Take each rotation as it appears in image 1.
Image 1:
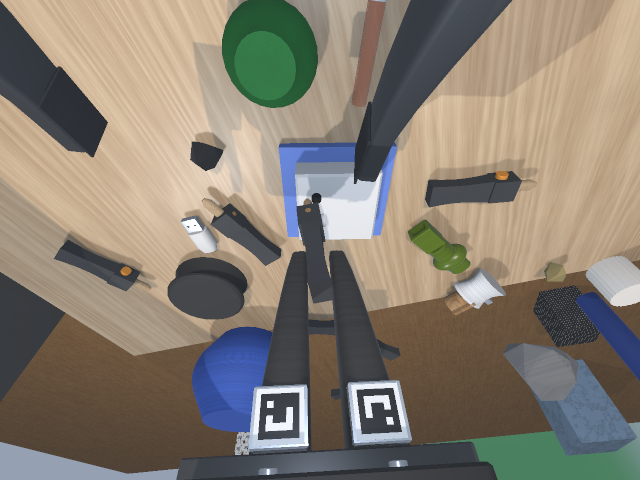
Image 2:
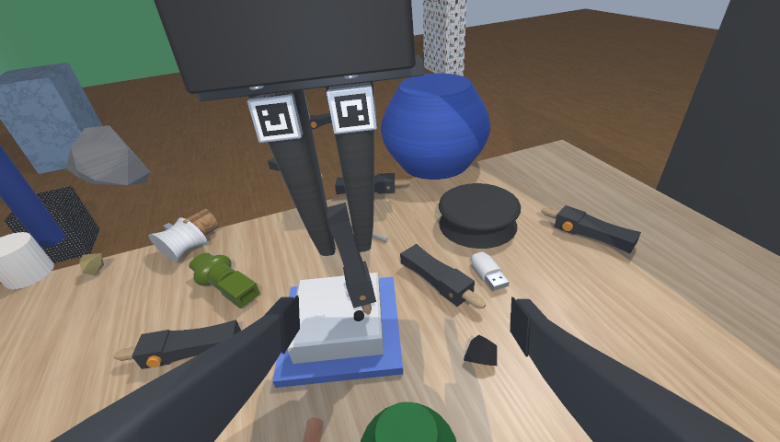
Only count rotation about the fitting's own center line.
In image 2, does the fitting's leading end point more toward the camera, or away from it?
away
